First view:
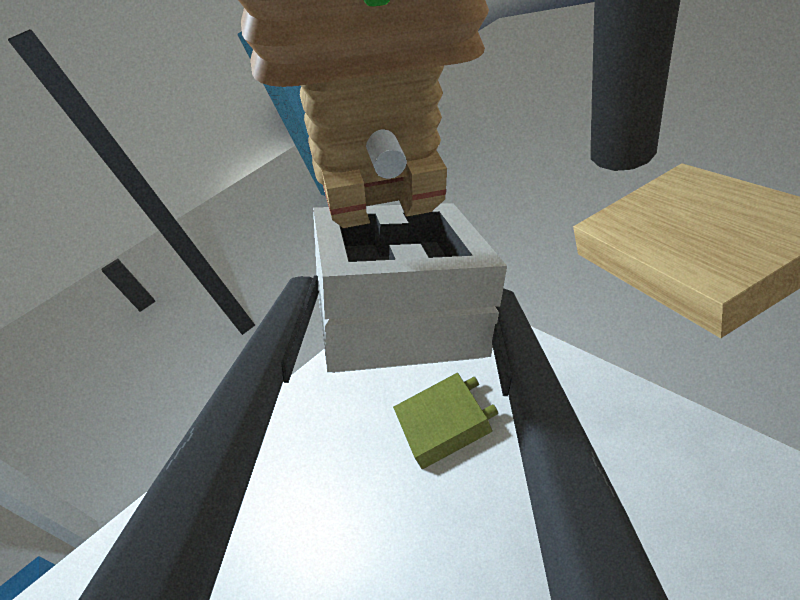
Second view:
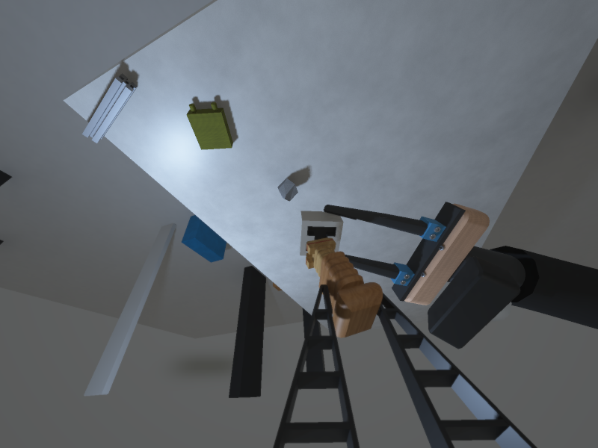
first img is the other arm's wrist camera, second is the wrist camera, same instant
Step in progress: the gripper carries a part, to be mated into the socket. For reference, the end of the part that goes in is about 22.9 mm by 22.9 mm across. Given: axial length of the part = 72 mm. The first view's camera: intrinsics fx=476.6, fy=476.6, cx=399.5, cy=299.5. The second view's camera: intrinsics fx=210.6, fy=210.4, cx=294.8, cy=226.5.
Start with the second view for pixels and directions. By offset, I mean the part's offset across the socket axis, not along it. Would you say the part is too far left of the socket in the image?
Yes

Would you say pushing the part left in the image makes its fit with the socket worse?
Yes

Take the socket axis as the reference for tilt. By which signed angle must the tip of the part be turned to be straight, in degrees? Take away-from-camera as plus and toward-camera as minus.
+12.1°

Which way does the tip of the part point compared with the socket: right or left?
Left

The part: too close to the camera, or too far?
Too far

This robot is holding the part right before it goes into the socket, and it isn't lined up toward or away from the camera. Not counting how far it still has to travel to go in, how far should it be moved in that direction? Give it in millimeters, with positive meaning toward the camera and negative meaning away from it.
+3 mm

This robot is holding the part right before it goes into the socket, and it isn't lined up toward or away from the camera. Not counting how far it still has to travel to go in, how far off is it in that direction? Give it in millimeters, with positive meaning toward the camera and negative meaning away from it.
-3 mm

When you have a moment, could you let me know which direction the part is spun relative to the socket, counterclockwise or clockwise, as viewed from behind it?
Counterclockwise

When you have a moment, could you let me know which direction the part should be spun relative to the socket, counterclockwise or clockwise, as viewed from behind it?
Clockwise
